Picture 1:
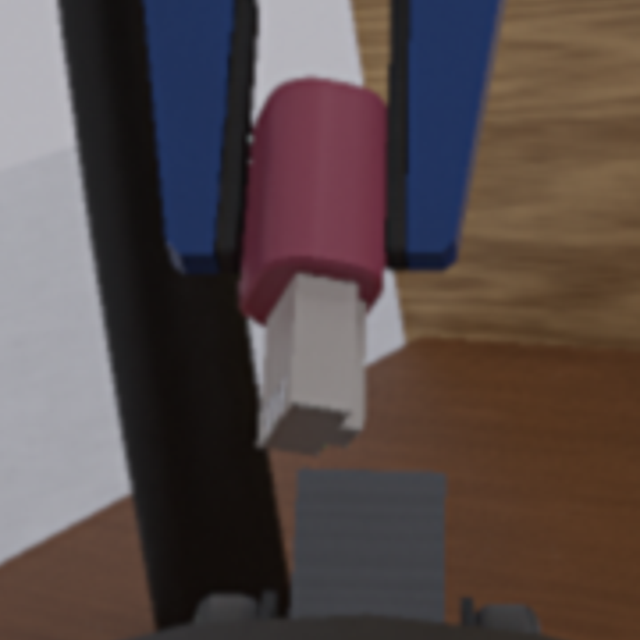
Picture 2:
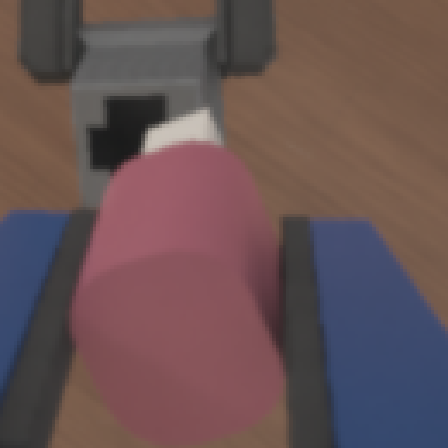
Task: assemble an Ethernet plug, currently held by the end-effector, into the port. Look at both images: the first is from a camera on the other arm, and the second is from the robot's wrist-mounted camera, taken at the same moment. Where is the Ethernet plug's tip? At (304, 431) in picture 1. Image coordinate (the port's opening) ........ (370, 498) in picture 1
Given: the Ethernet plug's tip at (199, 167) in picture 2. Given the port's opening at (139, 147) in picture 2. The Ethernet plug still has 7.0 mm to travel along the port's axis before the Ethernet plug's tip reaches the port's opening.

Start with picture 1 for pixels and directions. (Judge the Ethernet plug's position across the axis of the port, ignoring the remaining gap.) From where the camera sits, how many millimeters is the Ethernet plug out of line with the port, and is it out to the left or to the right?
7 mm, to the left
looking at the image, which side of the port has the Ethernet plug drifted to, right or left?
left
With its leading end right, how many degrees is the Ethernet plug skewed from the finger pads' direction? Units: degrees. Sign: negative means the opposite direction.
0
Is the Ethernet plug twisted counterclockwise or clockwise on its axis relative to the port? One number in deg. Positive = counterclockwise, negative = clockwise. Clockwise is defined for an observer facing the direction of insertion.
18
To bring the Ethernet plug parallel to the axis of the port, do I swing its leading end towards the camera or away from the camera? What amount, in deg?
0°
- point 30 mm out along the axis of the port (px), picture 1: (377, 238)
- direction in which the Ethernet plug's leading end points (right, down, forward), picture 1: [-0.03, 0.82, -0.58]
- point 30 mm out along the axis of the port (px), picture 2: (107, 266)
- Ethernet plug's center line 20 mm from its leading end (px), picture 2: (189, 249)
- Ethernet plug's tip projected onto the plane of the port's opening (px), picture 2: (201, 144)
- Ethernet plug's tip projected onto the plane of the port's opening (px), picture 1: (301, 496)
